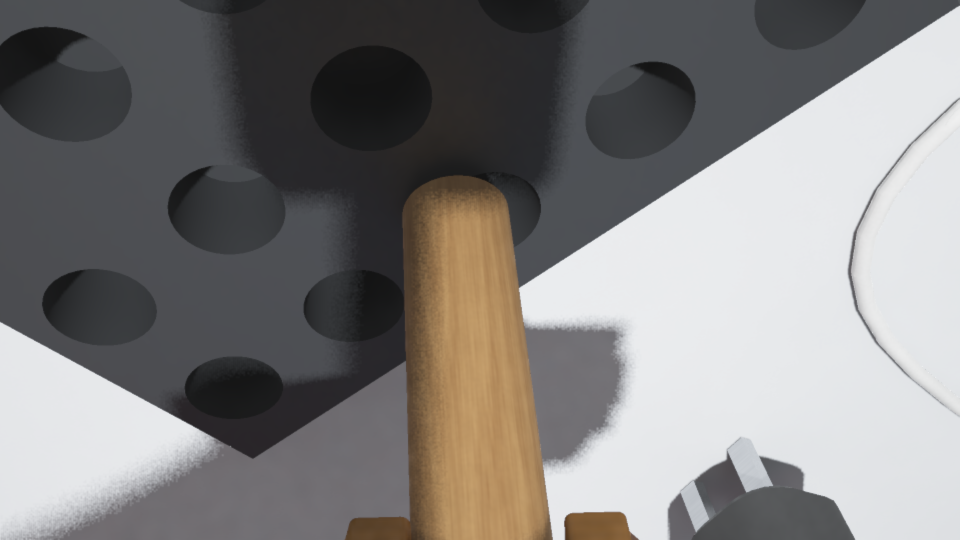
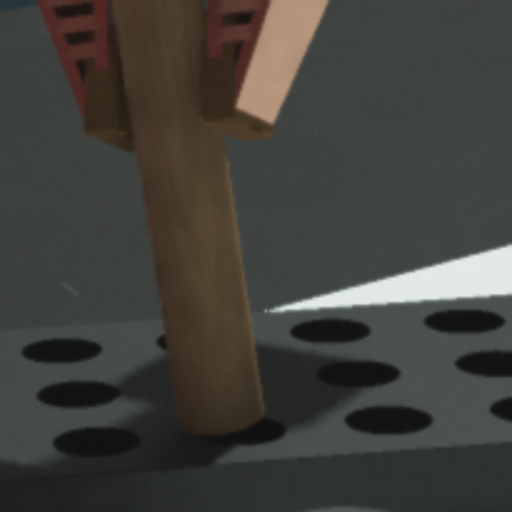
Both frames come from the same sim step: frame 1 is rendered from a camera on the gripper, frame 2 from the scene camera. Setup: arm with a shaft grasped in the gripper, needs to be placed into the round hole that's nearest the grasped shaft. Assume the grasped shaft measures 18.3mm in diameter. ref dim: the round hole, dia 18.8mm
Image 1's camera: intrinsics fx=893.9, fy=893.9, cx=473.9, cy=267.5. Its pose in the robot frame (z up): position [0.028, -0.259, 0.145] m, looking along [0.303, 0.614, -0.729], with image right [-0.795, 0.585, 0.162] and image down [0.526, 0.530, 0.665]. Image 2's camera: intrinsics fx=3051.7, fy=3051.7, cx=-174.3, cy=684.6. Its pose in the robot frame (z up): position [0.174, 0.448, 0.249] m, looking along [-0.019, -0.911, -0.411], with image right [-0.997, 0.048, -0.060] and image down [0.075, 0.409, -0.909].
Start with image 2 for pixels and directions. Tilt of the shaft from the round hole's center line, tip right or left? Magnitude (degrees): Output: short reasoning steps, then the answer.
Tip at (221,417)
50 mm back along its center line: (188,198)
If it were straight, that would be at (219,191)
The difference has a component of 31.8 px left
At about 4.83 px/mm, that's 31.8 / 4.83 = 6.6 mm
Its tail end leans asin(6.6 / 50) = 8° that way, so its tip points right
Answer: Right, 8°
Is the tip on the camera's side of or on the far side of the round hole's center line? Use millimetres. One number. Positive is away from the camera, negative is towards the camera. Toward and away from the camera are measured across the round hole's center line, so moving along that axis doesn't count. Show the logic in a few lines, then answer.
Image 2: tip at (221,417), round hole at (242,430)
Image 1: tip at (455,214), round hole at (488,215)
Let g be the gap along the axis, d the offset away from image 2's camera, and s the offset to the right in image 2
s ≈ -4.5 mm
In image 2 it looks 3.0 mm out along the axis: 0.94 g + 0.34 d = 3.0
In image 1 it looks -1.7 mm out along the axis: 0.65 g - 0.74 d - 0.19 s = -1.7
Solving: g = 1.5 mm, d = 4.7 mm
Answer: +4.7
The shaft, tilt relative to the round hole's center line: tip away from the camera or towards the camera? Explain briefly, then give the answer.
If it were straight, the shaft would be seen about 70° from end-on
It's seen about 67° from end-on
Its tail end leans 70 - 67 = 3° towards the camera, so its tip points away from the camera
Answer: Away
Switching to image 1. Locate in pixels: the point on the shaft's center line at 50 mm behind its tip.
(476,476)
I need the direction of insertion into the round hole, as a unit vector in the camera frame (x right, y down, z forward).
[-0.16, -0.67, 0.73]
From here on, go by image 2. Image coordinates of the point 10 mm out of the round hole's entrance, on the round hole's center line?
(242,386)
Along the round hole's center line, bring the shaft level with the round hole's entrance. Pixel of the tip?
(221,423)
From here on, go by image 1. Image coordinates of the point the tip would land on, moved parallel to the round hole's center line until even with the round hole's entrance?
(454,209)
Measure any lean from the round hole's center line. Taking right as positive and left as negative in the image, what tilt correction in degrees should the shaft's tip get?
-6°
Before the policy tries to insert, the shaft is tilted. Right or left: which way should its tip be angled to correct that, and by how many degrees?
Left, 6 degrees
